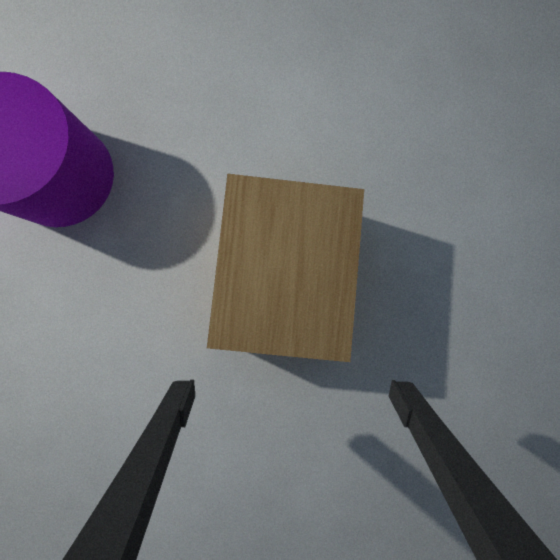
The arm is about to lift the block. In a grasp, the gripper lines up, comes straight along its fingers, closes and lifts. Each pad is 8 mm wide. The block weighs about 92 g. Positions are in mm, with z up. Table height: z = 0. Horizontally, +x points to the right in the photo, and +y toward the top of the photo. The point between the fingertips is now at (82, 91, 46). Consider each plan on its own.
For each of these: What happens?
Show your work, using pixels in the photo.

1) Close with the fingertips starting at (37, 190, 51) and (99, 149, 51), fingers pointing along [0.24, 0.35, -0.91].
Open fingertips: (176, 128) and (337, 235)
Their height above the table: 51 mm
Way in: clear.
Between the pads: nothing. They close 18 mm short of it.
Answer: The fingers miss it, and close on air.

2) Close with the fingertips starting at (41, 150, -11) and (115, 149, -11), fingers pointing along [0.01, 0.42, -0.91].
Open fingertips: (214, 257) and (341, 259)
Their height above the table: -11 mm
Way in: a finger hits the table at (207, 270).
Answer: A finger hits the table on the way in.

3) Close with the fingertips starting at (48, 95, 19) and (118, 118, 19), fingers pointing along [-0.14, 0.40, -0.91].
Open fingertips: (216, 364) and (364, 313)
Their height above the table: 19 mm
Way in: clear.
The fingers overlap it by 17 mm from their tips.
They meet a corner or a slope.
That's too steep for friction to hold.
Answer: It slips out as the fingers close.
